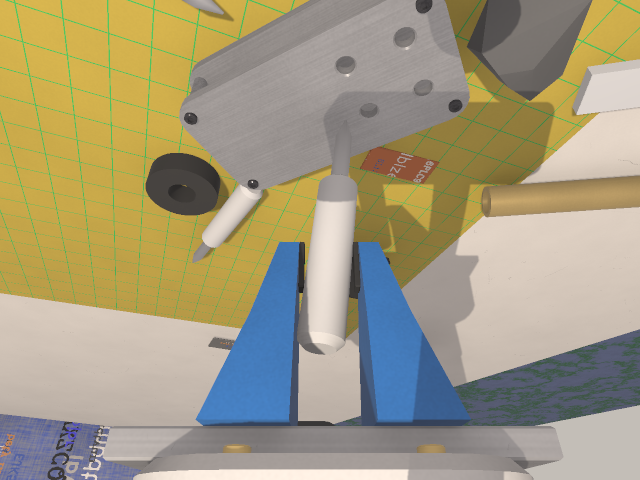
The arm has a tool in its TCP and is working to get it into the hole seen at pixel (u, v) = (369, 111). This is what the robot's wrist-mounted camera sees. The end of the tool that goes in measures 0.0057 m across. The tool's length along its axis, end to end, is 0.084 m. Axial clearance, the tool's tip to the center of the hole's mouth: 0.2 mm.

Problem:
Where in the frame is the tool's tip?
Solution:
(345, 121)
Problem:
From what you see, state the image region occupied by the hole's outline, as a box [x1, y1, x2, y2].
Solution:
[360, 104, 377, 118]
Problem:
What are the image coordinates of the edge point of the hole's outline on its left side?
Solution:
(360, 112)
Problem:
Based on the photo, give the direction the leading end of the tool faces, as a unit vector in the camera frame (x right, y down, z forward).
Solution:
[0.11, -0.83, 0.55]
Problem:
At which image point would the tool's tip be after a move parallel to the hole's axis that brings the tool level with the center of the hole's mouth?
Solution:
(345, 120)
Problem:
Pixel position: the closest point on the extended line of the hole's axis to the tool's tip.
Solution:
(369, 112)
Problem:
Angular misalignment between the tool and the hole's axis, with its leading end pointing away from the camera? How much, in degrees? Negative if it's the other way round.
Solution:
-0.9
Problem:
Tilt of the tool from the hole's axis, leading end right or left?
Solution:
Right
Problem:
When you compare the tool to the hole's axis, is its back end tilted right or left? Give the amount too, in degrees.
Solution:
Left, 6.5 degrees
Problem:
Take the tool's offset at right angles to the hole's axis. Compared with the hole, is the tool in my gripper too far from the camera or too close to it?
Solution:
It's too far from the camera.
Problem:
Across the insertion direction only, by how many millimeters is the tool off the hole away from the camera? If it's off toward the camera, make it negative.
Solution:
+2.7 mm
